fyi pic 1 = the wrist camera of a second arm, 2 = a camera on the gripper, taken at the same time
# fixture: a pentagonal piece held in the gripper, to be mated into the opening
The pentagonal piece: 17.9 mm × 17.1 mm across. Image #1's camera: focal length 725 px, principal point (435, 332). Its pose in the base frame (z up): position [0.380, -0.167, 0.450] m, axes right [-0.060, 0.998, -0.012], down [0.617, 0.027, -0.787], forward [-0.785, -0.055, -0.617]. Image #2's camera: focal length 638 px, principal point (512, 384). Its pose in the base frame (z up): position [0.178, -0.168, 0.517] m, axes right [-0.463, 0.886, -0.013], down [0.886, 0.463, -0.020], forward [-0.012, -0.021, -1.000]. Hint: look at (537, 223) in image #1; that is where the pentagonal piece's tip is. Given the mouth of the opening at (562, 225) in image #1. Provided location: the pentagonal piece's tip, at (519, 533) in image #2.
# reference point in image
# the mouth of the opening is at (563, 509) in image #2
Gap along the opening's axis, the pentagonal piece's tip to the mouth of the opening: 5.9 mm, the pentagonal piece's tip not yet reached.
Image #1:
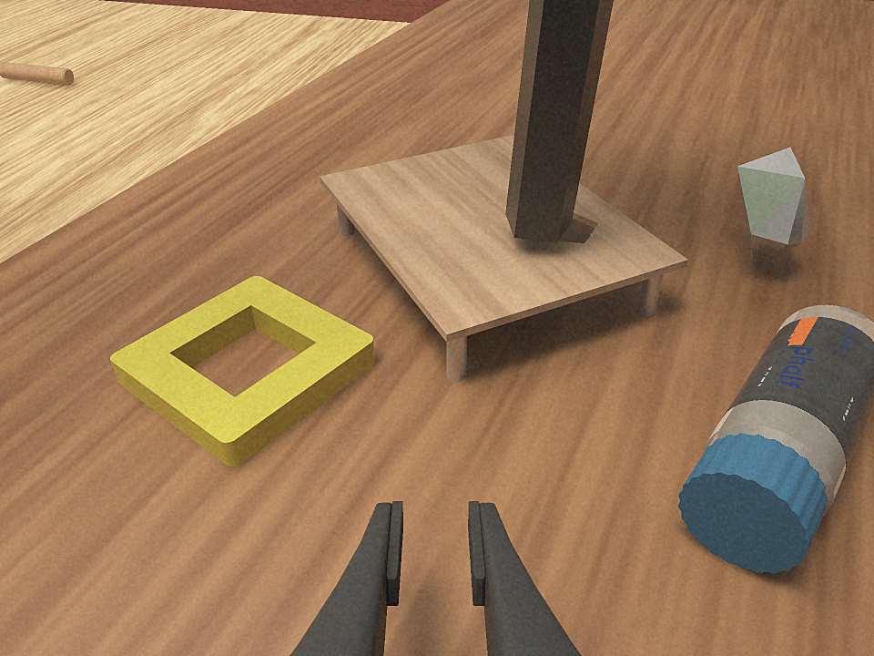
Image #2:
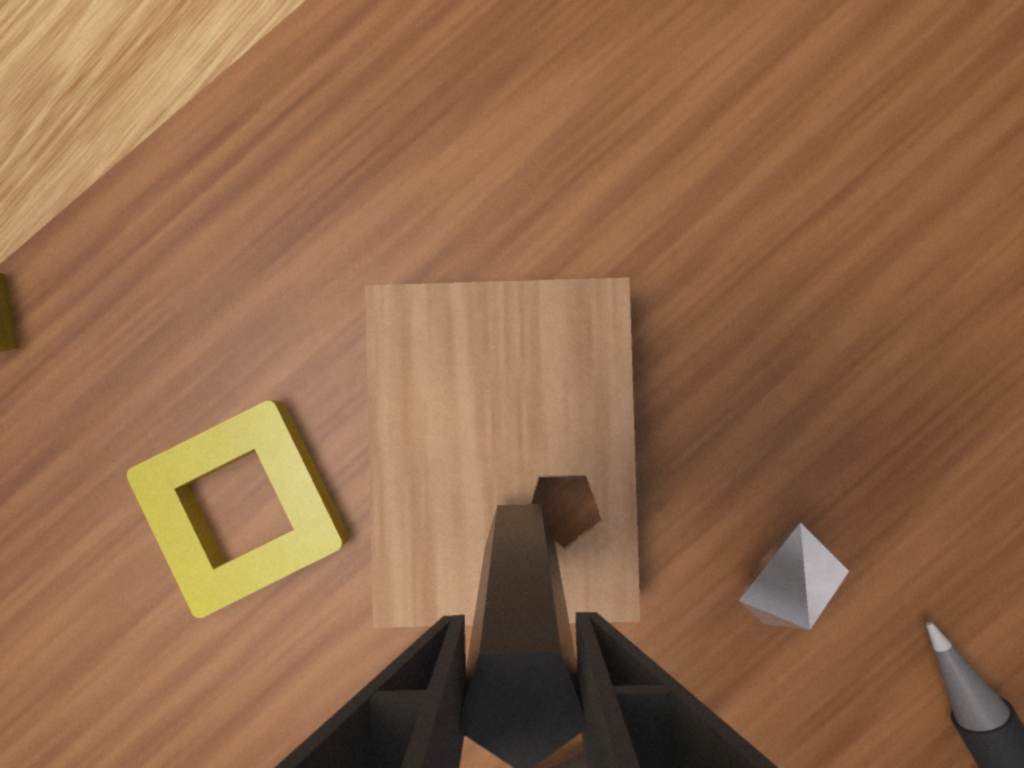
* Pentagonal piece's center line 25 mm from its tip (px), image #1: (550, 138)
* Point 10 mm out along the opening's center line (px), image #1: (565, 193)
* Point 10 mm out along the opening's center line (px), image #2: (566, 516)
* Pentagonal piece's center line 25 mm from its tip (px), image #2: (520, 569)
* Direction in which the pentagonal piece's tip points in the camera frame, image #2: [0.01, -0.07, 1.00]
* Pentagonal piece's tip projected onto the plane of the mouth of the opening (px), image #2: (519, 528)
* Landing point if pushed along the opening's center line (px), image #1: (536, 243)
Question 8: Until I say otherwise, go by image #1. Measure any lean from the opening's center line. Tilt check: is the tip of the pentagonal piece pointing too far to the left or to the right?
left
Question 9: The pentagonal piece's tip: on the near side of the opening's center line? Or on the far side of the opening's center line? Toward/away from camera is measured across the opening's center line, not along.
Near side
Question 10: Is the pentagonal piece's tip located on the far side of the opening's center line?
No
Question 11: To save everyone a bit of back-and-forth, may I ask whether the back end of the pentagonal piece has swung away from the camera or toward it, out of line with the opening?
Toward
